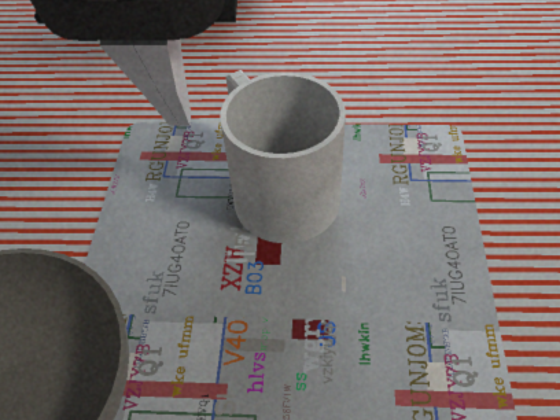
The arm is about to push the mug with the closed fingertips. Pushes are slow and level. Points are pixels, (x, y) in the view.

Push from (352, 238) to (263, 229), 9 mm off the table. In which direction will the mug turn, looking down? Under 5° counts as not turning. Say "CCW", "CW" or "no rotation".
CW
